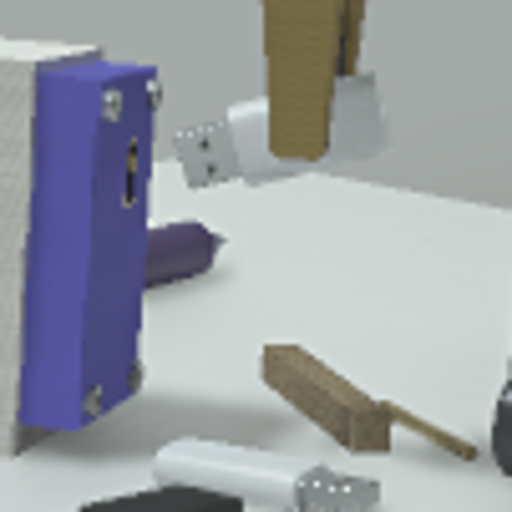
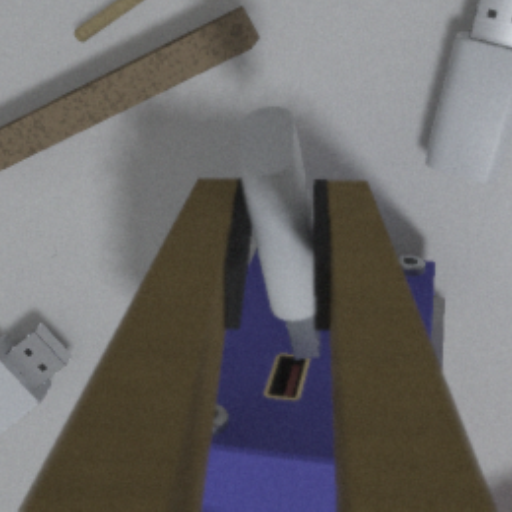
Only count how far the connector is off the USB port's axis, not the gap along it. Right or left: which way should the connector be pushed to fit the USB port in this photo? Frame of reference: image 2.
It should be pushed to the left.
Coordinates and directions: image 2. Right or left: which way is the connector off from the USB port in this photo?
It's off to the right.
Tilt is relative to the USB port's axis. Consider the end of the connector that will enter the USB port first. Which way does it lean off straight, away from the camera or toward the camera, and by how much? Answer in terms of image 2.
Away from the camera, 18°
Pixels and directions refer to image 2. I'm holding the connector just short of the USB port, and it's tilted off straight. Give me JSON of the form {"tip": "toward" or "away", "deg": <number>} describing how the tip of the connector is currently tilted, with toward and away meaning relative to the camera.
{"tip": "away", "deg": 18}
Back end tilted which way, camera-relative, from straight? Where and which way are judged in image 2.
Toward the camera.
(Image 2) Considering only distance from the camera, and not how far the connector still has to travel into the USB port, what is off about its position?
It is too close to the camera
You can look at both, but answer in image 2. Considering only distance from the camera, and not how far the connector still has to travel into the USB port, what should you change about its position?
Move it farther from the camera
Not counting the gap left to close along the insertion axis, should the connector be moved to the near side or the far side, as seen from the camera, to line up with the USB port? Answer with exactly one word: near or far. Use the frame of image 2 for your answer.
far
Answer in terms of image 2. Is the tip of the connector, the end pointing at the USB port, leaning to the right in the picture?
Yes
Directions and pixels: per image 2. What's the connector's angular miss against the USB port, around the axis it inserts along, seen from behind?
9 degrees counterclockwise
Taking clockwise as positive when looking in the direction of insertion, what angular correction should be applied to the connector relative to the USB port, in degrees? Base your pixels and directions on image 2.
9°
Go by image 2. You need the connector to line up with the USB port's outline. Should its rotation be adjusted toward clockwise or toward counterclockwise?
It should be adjusted toward clockwise.
